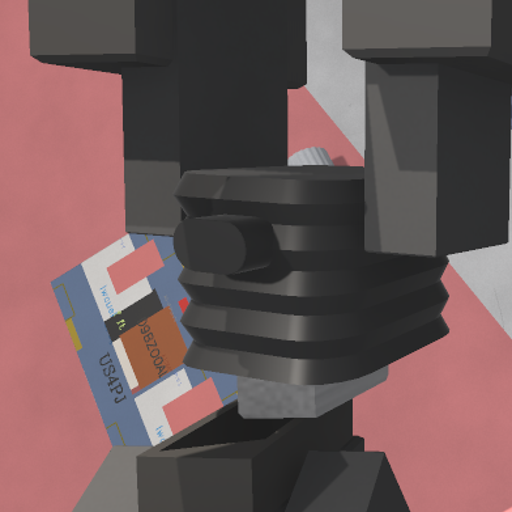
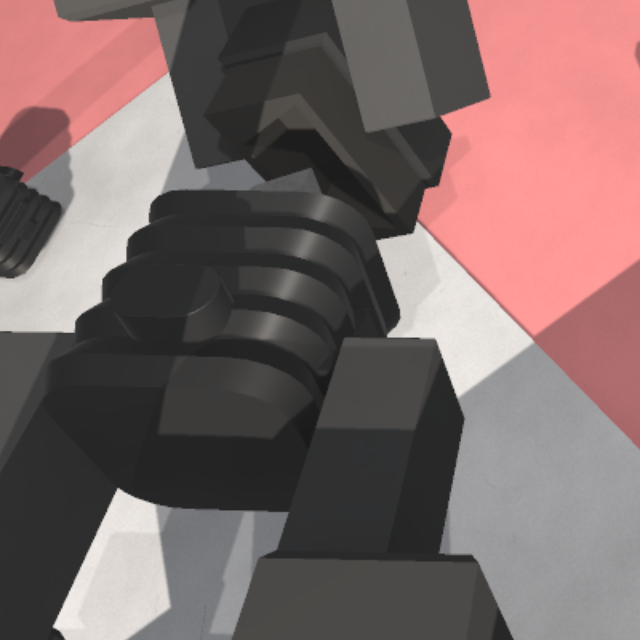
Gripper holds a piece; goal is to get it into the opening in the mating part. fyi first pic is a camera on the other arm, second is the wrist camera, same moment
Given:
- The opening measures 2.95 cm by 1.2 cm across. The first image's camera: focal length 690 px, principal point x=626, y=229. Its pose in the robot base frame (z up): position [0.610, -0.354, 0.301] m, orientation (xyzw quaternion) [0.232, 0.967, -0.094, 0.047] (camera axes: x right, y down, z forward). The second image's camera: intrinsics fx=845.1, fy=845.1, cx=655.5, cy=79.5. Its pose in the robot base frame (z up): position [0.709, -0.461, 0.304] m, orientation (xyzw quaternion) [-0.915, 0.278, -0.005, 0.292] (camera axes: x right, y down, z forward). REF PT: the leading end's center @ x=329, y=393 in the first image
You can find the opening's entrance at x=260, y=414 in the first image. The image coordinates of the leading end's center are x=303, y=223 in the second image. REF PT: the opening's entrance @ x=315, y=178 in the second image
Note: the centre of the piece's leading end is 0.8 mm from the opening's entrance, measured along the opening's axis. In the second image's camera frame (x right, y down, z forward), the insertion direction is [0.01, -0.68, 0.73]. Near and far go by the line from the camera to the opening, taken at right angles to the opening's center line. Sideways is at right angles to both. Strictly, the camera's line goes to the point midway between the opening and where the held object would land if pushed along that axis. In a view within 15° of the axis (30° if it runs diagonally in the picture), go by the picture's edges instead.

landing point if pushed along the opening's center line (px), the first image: x=329, y=398

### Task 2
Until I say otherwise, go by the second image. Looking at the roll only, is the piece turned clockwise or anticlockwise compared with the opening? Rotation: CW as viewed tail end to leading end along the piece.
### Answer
clockwise

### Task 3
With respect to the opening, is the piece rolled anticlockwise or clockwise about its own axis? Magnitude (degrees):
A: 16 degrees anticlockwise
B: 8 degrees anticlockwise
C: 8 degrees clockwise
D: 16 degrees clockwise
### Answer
D
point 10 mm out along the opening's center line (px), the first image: x=258, y=351

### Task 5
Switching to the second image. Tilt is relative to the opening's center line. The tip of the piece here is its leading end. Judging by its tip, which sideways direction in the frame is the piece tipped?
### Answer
Right
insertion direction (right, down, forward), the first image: [-0.02, 1.00, 0.08]
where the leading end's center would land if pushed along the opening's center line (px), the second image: x=304, y=219
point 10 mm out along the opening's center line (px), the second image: x=294, y=232

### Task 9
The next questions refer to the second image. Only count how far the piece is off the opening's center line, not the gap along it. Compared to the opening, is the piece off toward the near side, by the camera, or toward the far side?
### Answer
Toward the far side, 11 mm.

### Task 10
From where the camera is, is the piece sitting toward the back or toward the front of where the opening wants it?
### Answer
back
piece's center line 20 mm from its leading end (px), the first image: x=325, y=277

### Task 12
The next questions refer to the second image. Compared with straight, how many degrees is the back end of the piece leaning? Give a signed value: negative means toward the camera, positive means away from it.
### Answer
-2°
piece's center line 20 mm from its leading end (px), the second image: x=253, y=333
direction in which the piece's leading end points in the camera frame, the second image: [0.03, -0.65, 0.76]

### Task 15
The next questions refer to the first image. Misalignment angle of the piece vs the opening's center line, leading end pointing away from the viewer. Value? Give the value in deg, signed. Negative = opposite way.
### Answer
3
